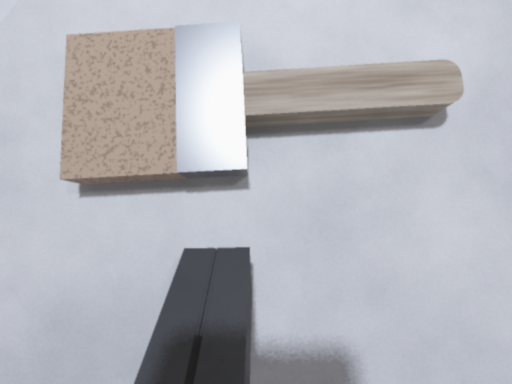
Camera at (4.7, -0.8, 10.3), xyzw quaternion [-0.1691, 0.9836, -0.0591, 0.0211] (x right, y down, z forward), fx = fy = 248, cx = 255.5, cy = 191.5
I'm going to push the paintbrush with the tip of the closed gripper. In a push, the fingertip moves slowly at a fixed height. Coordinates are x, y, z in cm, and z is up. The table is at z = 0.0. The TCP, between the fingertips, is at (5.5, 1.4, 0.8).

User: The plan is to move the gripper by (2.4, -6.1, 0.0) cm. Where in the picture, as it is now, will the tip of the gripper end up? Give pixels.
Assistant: (216, 103)

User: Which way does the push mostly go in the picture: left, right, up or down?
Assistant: up

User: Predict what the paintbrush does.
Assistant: It slides along with almost no turn.
